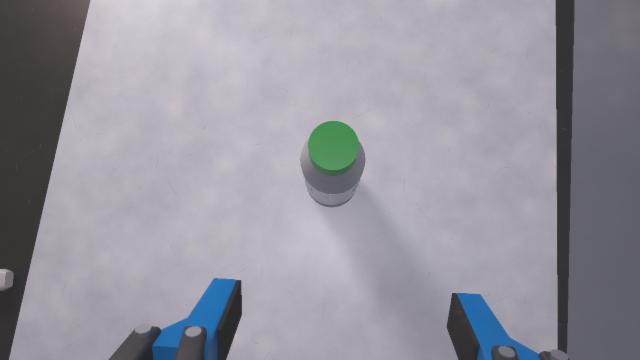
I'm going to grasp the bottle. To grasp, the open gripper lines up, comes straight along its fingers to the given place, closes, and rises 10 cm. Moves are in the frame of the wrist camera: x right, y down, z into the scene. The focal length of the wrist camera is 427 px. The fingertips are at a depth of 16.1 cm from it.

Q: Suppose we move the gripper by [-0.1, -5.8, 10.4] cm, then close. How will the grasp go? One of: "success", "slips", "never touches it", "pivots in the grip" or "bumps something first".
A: success
